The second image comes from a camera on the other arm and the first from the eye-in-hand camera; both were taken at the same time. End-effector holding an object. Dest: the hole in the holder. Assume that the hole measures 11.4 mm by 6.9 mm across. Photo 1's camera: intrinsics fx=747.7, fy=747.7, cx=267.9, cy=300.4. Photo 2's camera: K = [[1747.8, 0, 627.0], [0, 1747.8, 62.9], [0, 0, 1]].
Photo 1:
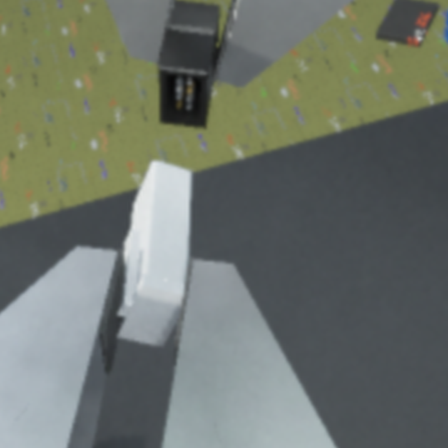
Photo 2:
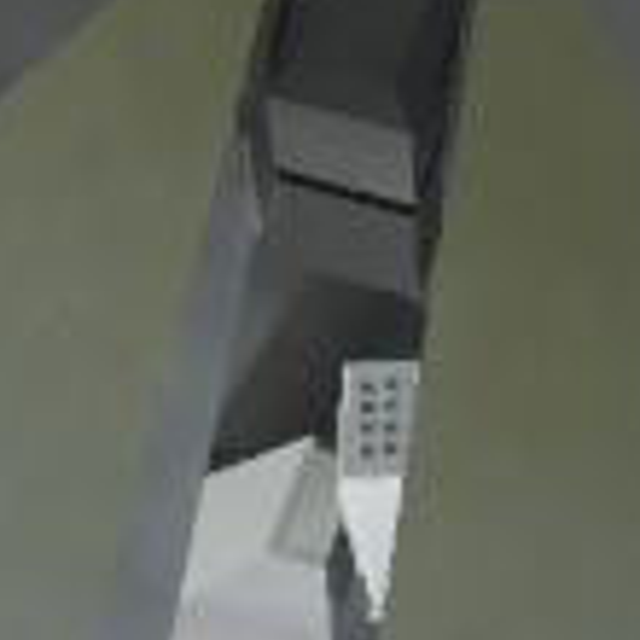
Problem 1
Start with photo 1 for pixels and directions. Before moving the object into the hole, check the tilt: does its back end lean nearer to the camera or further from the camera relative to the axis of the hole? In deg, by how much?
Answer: Nearer, 5°
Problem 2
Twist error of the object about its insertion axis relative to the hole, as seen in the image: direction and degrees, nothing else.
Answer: clockwise 19°
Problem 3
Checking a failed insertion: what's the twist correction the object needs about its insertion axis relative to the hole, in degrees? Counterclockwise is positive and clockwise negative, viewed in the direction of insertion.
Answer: 19°
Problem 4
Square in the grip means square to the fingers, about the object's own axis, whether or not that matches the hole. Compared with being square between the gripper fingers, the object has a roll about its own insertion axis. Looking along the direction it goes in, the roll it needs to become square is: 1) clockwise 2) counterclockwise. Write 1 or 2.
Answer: 2
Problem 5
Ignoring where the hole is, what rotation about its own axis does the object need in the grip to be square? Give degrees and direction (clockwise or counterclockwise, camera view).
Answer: 19° counterclockwise
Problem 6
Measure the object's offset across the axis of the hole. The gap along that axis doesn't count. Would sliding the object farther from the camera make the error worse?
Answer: No
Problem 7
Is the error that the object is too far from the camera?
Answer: No
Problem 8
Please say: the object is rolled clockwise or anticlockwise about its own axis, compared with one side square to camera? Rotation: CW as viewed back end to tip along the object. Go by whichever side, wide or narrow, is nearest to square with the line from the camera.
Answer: Clockwise
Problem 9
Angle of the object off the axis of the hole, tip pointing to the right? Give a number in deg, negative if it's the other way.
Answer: -5
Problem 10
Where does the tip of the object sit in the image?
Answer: (162, 188)
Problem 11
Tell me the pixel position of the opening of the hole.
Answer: (182, 100)
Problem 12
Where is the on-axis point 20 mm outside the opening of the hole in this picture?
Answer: (168, 172)
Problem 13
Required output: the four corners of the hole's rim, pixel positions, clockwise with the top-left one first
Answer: (164, 73), (201, 78), (199, 124), (165, 120)
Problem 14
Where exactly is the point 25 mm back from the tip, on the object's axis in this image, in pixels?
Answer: (154, 303)
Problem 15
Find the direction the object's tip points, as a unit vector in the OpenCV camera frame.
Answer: [-0.04, -0.77, 0.64]
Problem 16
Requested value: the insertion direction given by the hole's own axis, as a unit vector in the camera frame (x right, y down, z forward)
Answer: [0.06, -0.81, 0.58]
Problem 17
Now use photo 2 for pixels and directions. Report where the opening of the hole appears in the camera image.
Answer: (386, 198)
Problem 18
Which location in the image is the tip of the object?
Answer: (379, 416)
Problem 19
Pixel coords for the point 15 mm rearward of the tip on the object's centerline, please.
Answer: (396, 496)
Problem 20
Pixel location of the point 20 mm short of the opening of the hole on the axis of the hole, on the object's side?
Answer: (393, 318)
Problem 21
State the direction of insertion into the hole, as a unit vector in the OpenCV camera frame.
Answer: [0.08, -0.55, -0.83]
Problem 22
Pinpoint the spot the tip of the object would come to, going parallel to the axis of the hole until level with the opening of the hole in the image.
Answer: (365, 259)
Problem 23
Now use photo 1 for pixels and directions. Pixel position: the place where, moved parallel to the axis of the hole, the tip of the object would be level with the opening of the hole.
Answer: (184, 79)
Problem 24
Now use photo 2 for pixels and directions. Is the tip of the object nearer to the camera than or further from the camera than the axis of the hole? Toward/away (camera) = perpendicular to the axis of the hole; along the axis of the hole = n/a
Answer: Nearer
